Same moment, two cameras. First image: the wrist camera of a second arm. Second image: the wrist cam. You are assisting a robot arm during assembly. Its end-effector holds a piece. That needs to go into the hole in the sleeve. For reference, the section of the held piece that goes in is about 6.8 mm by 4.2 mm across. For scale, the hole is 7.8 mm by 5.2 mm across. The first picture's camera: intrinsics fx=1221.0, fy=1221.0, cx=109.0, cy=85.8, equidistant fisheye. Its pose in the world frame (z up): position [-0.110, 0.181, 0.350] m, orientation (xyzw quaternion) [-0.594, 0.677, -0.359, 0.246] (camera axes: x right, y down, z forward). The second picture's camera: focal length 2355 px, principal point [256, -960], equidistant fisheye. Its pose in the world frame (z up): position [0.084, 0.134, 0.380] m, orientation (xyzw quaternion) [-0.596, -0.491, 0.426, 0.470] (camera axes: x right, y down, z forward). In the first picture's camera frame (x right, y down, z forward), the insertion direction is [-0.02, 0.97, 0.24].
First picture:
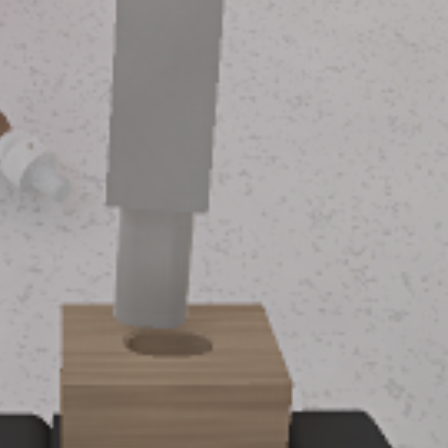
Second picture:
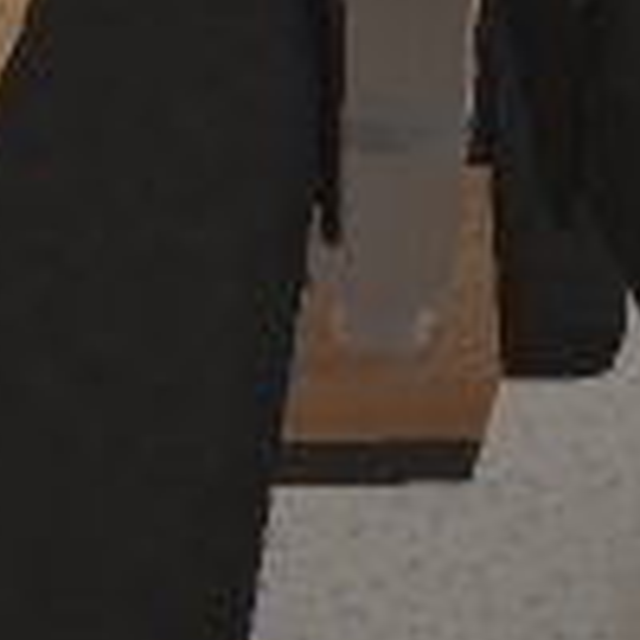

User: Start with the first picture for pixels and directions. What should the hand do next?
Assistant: Twist the piece 7° counterclockwise, as seen from its rear end. Move the piece 1.9 mm right and 4.2 mm to the near side. Then push it straight in.
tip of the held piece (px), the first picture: [149, 318]
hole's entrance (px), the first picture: [169, 341]
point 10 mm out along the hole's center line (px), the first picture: [174, 238]
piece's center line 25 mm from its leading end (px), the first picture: [167, 54]
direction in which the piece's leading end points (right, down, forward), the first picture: [-0.05, 0.97, 0.22]
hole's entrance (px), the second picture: [356, 272]
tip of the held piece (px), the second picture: [380, 326]
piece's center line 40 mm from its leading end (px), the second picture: [394, 67]
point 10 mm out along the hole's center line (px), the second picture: [363, 214]
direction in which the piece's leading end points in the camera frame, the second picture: [0.02, 0.80, 0.60]
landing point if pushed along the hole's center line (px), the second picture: [379, 328]
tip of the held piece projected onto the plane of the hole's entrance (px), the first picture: [149, 321]
